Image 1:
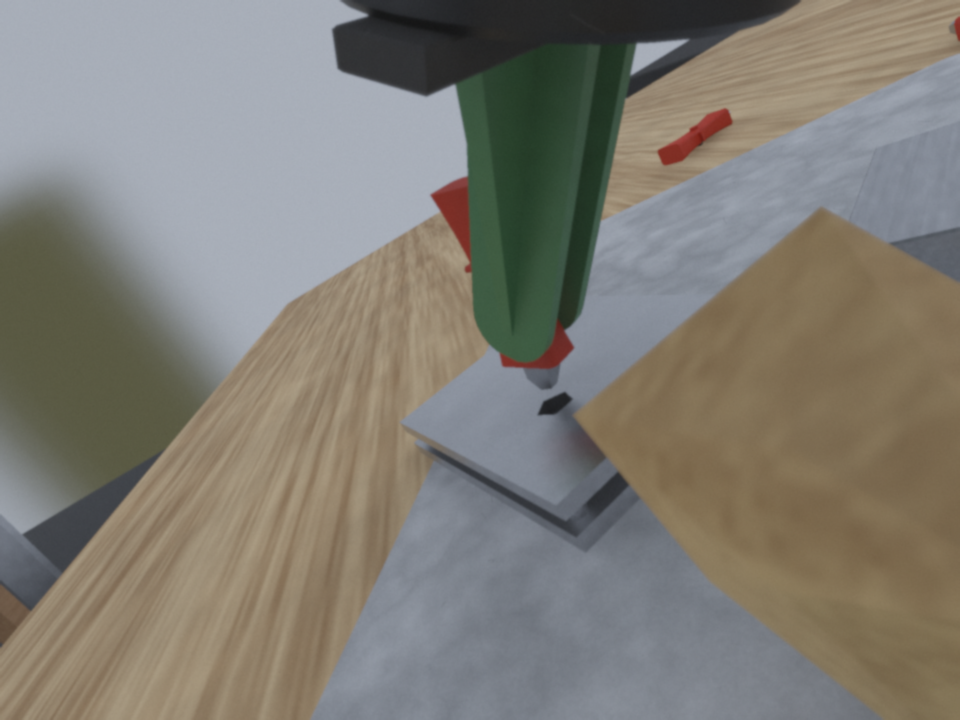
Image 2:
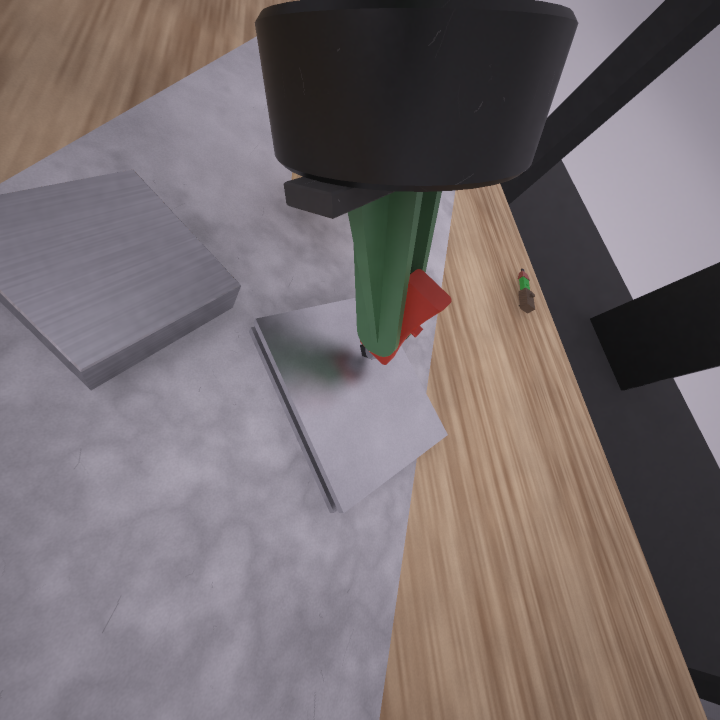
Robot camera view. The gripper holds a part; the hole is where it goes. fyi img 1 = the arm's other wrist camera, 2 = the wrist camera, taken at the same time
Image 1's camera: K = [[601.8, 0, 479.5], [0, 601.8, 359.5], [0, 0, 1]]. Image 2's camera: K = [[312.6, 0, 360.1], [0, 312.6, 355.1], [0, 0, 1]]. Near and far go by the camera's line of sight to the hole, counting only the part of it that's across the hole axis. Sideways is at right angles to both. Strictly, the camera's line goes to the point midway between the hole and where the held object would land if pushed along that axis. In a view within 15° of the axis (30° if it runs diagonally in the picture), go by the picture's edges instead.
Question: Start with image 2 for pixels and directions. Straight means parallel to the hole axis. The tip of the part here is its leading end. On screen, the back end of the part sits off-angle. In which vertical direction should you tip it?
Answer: Down

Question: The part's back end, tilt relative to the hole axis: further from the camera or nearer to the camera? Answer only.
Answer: Nearer

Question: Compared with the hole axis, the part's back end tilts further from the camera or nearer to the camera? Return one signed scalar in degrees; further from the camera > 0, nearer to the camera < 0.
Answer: -3.6

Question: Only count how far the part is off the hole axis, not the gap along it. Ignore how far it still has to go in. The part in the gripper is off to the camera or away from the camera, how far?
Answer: To the camera, 3.7 mm.

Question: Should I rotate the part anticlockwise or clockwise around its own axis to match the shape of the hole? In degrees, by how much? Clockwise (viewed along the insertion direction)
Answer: Clockwise, 17.4°
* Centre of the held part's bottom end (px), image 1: x=548, y=385
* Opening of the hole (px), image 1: x=554, y=404
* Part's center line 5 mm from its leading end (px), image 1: x=542, y=369
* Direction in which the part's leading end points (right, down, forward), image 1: [0.37, 0.84, 0.40]
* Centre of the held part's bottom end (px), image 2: x=370, y=355
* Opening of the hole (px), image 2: x=367, y=350
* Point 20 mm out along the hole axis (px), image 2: x=388, y=335
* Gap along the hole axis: 3.6 mm
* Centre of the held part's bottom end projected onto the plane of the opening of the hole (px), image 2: x=366, y=358
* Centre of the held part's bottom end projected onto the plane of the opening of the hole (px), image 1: x=554, y=395
